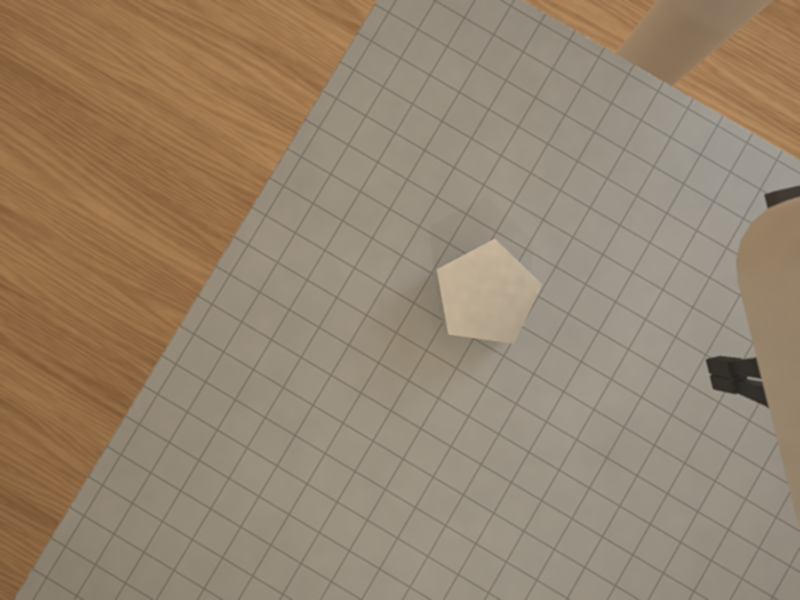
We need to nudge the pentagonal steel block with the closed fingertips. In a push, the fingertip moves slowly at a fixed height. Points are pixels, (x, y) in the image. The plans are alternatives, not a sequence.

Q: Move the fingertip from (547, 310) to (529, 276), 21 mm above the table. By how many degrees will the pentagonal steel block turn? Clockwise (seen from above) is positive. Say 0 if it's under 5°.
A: -19

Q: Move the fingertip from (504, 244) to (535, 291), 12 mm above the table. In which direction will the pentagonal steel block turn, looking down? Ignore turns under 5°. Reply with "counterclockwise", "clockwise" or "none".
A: clockwise

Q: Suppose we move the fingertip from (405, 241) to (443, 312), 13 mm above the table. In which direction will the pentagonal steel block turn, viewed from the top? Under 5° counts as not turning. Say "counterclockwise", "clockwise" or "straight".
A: counterclockwise

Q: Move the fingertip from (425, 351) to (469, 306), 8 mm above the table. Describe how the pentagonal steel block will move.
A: It slides along with almost no turn.

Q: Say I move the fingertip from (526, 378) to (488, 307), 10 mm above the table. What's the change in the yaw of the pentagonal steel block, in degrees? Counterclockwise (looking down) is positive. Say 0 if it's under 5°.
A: 0

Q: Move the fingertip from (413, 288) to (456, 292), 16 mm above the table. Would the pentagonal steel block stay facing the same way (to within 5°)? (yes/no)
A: yes

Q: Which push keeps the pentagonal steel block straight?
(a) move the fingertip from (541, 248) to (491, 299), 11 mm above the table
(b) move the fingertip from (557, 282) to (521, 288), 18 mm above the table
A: (b)

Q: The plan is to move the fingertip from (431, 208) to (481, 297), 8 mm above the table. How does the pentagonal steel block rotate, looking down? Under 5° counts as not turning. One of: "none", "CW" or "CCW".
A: none

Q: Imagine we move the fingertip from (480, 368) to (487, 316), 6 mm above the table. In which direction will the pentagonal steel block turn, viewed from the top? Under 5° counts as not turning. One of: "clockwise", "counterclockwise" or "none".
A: counterclockwise

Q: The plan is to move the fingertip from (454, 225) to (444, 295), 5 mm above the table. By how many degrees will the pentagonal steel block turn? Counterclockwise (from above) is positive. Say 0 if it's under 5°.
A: 35
